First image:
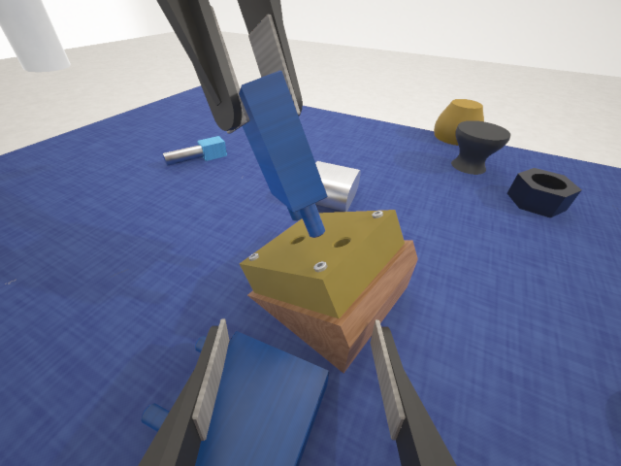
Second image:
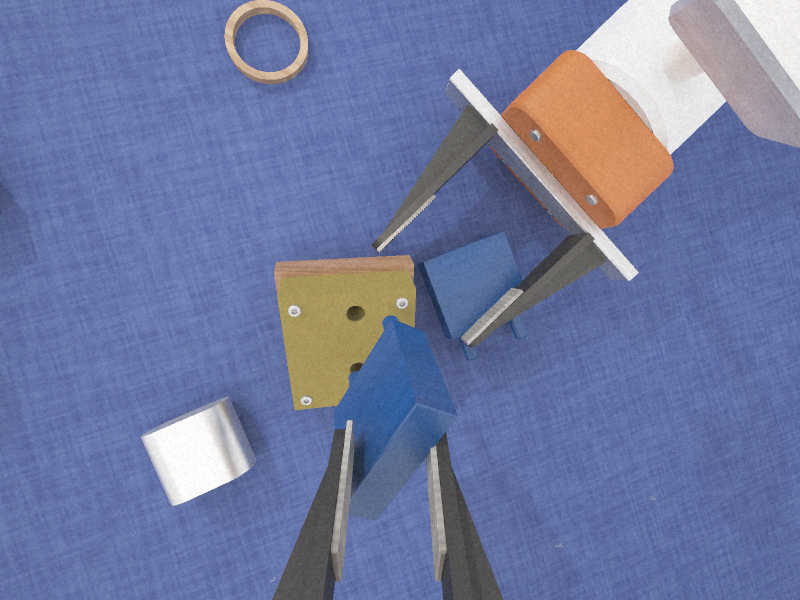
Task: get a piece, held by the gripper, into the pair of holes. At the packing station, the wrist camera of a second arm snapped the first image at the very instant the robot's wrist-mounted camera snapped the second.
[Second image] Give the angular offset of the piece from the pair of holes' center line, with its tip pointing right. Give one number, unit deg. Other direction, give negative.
0
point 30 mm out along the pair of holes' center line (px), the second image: (364, 394)
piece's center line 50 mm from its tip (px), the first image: (255, 98)
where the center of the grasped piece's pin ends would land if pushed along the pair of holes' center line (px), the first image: (316, 247)
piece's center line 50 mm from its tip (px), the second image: (393, 460)
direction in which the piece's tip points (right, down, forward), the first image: [0.36, 0.87, 0.34]

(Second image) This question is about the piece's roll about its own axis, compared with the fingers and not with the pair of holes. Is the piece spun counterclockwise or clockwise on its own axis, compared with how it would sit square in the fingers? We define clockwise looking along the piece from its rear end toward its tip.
clockwise
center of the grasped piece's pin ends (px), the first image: (307, 225)

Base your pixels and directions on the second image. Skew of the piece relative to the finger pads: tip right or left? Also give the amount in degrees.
left, 9°
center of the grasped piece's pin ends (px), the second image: (372, 349)
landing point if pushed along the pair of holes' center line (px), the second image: (369, 334)
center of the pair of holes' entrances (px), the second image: (357, 343)

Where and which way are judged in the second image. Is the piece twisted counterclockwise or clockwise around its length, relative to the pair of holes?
clockwise
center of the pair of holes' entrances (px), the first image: (317, 240)

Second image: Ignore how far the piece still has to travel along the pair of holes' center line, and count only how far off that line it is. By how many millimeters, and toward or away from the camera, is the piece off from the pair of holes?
3.3 mm toward the camera.

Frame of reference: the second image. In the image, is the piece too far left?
No
